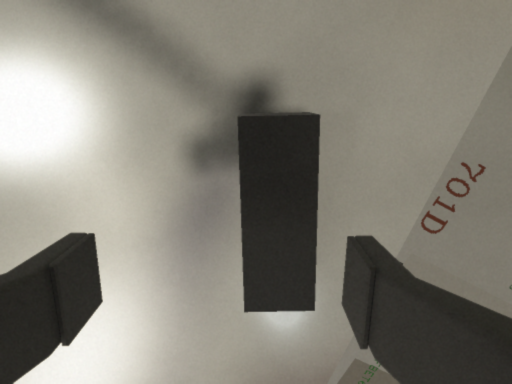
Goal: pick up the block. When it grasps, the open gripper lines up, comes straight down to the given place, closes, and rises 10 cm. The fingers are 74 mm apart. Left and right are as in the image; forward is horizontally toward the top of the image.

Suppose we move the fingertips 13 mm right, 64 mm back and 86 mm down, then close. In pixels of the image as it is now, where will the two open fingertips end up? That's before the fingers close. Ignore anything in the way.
[198, 297] and [322, 298]

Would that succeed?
Yes.
